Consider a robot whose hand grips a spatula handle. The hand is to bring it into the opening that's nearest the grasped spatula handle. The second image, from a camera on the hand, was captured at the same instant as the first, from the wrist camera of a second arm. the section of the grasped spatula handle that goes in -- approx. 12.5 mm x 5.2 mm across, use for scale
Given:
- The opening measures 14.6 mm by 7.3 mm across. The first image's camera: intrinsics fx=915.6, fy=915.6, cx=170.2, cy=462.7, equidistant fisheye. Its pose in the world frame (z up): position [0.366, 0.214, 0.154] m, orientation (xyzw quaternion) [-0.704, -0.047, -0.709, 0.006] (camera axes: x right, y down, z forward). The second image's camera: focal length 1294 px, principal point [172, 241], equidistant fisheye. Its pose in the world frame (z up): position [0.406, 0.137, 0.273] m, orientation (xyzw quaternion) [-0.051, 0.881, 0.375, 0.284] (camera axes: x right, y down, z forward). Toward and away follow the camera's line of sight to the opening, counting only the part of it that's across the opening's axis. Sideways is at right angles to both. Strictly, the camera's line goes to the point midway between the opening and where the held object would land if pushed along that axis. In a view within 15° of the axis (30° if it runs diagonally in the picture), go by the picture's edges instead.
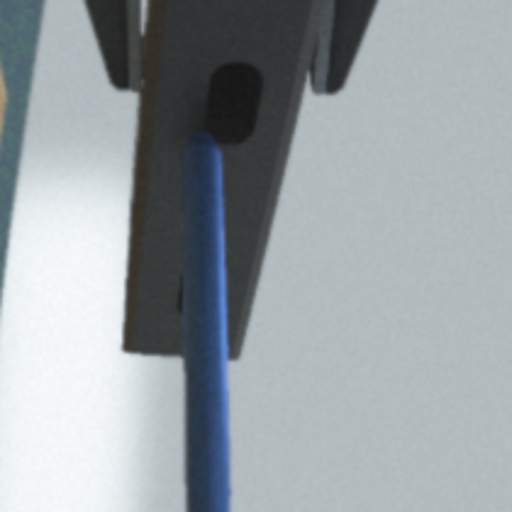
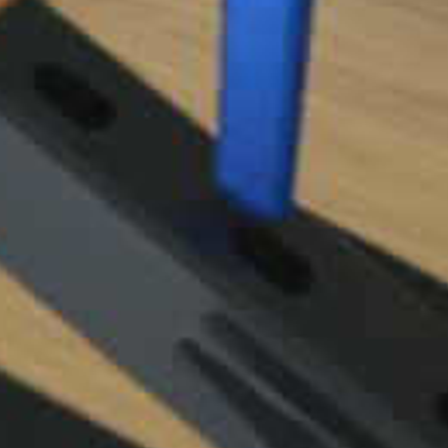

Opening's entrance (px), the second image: [272, 258]

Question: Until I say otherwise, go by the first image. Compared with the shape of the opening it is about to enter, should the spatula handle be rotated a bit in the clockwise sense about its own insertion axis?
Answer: Yes

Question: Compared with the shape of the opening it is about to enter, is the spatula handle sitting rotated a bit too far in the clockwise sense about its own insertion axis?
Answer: No
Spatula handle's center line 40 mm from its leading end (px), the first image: [205, 417]
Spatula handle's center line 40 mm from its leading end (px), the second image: [266, 8]
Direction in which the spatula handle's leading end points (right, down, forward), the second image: [0.00, 0.61, 0.79]

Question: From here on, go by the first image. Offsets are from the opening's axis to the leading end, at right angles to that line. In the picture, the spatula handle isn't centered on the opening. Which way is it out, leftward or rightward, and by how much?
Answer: Leftward, 5 mm

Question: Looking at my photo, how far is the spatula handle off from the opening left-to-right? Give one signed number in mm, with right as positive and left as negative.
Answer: -5 mm
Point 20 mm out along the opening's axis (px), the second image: [319, 189]

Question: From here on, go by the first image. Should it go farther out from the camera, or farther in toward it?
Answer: Farther in toward the camera, 6 mm.
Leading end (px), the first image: [199, 146]
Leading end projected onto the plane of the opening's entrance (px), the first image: [199, 141]
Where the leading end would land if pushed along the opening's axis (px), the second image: [250, 213]
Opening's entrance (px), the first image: [232, 104]
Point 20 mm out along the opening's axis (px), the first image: [238, 200]
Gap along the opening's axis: 1 mm

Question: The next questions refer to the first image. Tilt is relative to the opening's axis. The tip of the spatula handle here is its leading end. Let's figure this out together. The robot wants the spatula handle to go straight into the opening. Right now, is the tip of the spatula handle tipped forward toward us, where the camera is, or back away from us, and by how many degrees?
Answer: Forward toward us, 17.0 degrees.

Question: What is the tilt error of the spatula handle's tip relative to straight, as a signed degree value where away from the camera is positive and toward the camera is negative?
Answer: -17.0°
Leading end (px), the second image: [253, 209]

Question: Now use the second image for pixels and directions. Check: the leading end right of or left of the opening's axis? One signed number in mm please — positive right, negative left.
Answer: -6
